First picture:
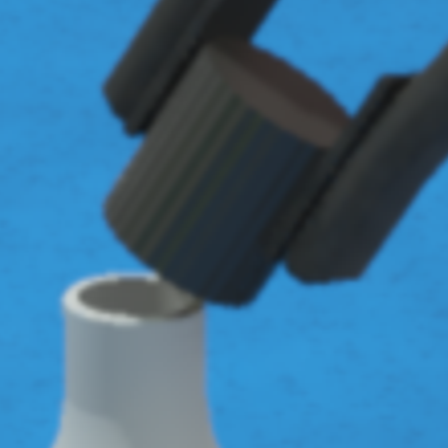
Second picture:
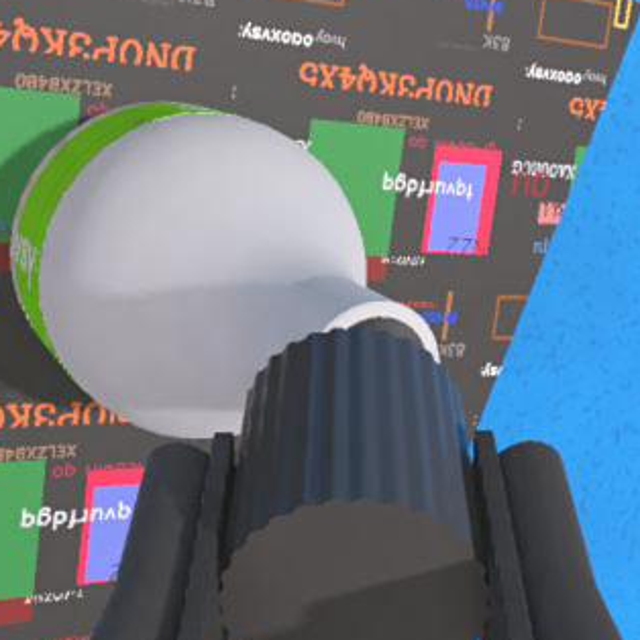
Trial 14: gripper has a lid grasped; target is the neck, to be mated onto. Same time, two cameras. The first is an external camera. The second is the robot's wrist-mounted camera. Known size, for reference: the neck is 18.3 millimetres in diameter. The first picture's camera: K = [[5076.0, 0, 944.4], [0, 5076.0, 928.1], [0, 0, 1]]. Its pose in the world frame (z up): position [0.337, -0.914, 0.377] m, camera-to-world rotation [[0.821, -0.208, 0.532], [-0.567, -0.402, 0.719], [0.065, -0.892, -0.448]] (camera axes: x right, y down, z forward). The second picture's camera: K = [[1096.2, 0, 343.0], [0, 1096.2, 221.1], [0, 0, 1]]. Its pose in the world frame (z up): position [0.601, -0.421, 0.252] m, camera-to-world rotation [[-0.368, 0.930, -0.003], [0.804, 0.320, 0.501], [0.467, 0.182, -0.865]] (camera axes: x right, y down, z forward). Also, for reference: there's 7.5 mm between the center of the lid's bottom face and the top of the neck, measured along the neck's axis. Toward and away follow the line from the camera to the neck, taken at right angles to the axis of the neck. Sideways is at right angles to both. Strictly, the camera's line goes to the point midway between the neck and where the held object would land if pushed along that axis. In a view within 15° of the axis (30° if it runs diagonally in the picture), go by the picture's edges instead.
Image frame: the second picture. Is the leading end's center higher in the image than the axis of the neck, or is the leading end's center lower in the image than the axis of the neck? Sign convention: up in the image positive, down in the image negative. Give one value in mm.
-4.7
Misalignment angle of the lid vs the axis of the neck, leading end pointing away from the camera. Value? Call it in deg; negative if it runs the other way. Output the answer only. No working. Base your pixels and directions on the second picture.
13
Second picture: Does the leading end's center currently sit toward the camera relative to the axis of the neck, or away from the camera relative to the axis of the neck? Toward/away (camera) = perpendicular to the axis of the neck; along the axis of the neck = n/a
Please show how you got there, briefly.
The second picture: leading end at [353, 419], neck at [373, 380]
The first picture: leading end at [179, 251], neck at [135, 297]
Let g be the gap along the axis, d the offset away from the second picture's camera, and s the offset downward in the second picture
s ≈ 4.7 mm
In the second picture it looks 0.4 mm out along the axis: 0.58 g + 0.82 d - 0.03 s = 0.4
In the first picture it looks 5.9 mm out along the axis: 0.94 g + 0.33 d + 0.07 s = 5.9
Solving: g = 7.6 mm, d = -4.7 mm
=> Toward
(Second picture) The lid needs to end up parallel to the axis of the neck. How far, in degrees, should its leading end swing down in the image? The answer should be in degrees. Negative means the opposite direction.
29
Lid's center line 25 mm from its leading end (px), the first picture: [281, 98]
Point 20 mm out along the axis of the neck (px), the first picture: [134, 148]
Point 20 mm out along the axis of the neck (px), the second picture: [473, 443]
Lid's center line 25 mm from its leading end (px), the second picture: [354, 598]
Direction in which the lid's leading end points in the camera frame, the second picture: [0.00, -0.45, 0.90]
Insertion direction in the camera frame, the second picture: [-0.47, -0.18, 0.87]
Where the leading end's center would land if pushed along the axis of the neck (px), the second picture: [321, 396]
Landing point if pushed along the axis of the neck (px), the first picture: [179, 307]
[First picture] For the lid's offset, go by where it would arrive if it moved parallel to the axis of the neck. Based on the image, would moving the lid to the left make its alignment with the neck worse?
No
